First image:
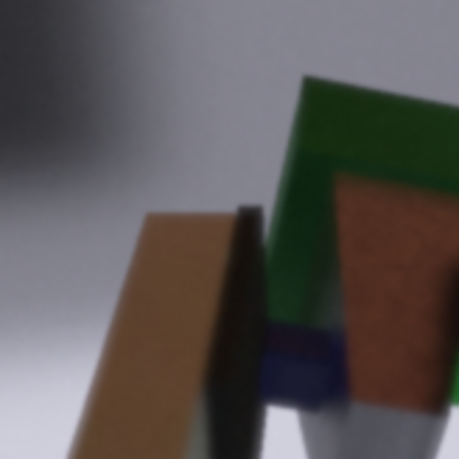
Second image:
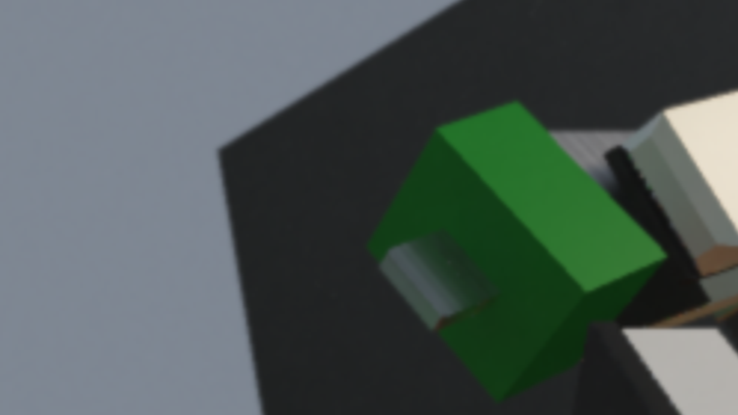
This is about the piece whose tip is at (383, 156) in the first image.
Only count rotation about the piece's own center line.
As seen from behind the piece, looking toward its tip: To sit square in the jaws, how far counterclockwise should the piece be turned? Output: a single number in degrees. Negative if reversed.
13.0
